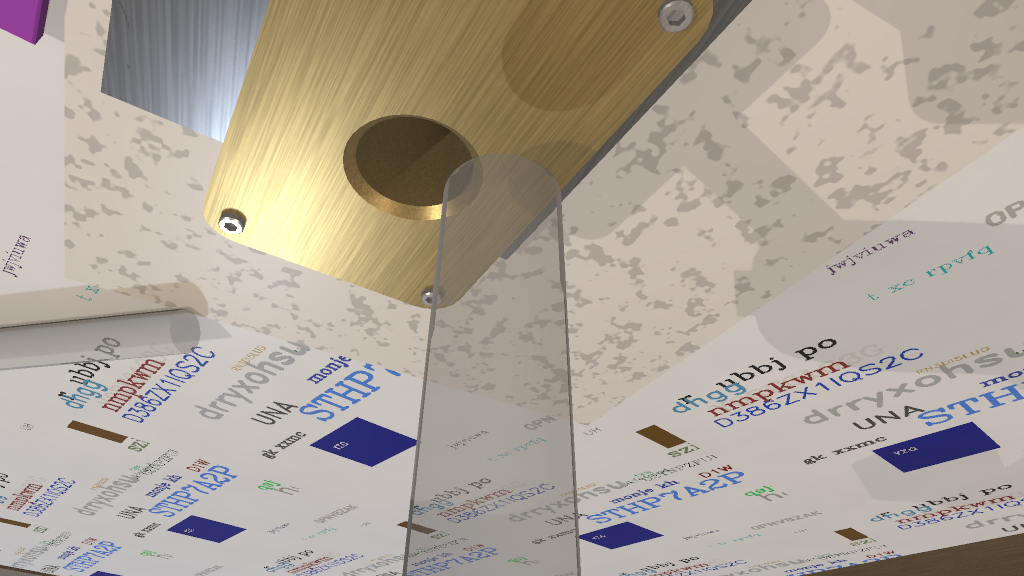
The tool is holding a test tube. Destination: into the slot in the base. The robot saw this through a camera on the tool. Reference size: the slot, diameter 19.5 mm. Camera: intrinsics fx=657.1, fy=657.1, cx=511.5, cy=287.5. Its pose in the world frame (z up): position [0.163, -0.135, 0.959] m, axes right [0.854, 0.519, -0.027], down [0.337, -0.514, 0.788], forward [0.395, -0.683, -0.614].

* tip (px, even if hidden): x=502, y=194
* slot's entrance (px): x=413, y=171
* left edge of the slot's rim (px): x=353, y=163
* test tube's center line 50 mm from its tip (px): x=492, y=547
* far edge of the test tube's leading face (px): x=495, y=230
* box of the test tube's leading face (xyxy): [450, 153, 555, 230]
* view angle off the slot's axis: 43°
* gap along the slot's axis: 11.9 mm
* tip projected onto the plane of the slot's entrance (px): x=505, y=141
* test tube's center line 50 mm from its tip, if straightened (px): x=484, y=548

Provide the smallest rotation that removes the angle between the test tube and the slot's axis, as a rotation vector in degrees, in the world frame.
[1, -1, 0]

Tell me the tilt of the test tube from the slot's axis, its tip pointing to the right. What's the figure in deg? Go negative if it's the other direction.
-1

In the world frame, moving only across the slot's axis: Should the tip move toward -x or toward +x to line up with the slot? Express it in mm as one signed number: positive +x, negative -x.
-9.5

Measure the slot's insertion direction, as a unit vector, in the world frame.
[0.00, 0.00, -1.00]

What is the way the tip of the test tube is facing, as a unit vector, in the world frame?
[-0.01, -0.02, -1.00]

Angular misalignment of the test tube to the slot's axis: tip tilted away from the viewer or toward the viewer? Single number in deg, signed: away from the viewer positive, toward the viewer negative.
1

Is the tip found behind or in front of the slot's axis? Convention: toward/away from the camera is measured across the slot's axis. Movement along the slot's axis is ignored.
in front

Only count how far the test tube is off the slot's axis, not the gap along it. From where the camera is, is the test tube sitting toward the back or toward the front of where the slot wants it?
front

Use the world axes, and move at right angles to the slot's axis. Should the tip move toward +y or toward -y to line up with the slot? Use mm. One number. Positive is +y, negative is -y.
-13.6
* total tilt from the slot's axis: 1°
